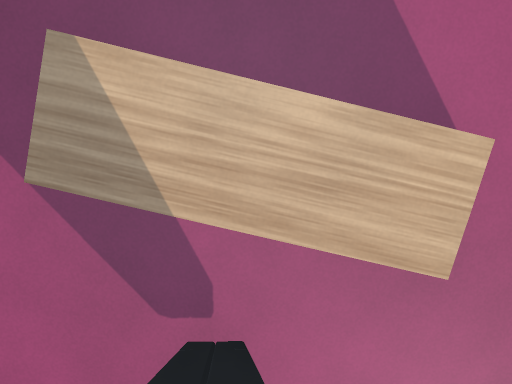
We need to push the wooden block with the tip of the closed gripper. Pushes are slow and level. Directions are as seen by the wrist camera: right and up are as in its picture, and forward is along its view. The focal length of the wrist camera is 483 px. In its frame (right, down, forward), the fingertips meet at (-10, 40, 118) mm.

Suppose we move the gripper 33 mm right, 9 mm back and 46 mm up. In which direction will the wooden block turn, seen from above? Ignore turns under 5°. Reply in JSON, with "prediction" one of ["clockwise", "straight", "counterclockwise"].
{"prediction": "counterclockwise"}

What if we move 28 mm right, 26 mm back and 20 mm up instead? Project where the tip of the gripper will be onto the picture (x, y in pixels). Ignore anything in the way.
(351, 297)
